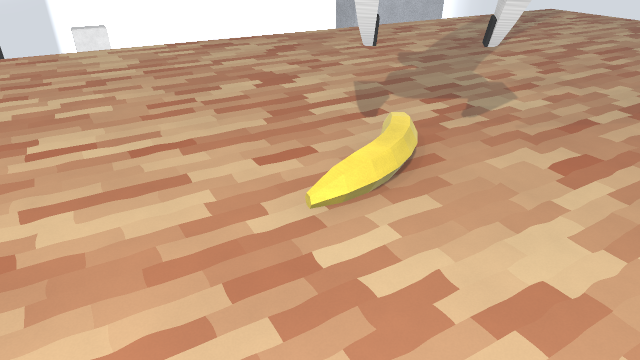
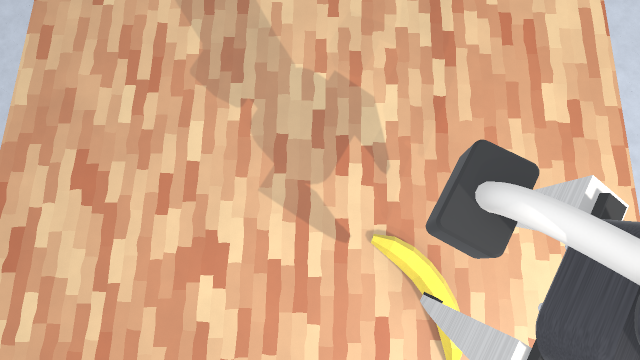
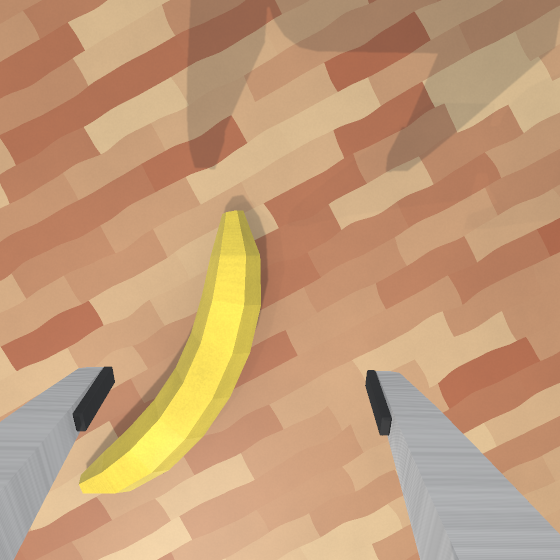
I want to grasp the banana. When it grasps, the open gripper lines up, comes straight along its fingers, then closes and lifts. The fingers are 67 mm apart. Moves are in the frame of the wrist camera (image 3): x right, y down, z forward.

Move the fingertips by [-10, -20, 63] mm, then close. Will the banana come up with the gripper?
Yes

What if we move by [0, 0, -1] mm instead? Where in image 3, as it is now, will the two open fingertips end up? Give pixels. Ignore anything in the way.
[113, 374] and [366, 378]

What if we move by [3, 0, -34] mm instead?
[53, 416] and [419, 421]

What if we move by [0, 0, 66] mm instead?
[177, 338] and [333, 340]

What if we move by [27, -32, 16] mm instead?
[225, 257] and [444, 260]

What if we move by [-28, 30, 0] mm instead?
[9, 484] and [261, 488]

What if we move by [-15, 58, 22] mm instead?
[95, 537] and [304, 540]

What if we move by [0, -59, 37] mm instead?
[156, 183] and [344, 186]
